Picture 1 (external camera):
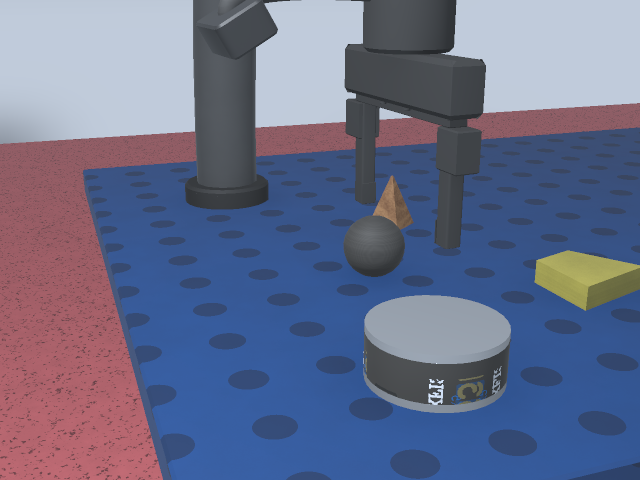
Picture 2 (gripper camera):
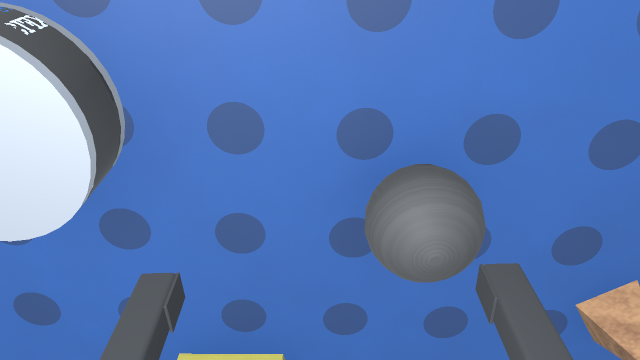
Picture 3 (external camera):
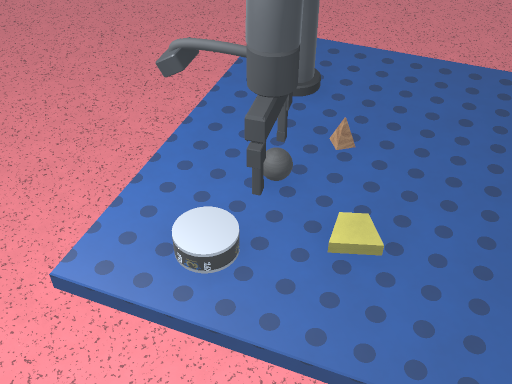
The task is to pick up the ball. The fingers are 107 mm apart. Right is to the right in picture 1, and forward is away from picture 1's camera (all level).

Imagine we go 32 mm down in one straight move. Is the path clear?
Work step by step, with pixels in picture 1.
Path of the gripper's tip: (402, 221) to (401, 261)
Height above the table: 56 mm to 24 mm
After 12 mm, a finger hits the ball at (364, 217).
Answer: No.
